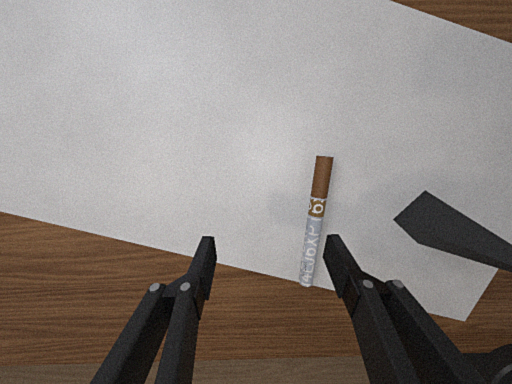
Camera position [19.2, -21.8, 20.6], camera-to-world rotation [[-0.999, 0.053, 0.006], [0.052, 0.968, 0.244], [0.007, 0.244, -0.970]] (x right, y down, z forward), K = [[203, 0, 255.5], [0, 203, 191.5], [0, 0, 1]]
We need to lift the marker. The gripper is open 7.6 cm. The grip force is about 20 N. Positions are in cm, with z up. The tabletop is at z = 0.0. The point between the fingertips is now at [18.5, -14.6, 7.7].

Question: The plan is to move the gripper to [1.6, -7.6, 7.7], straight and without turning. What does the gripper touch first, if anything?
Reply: Nothing
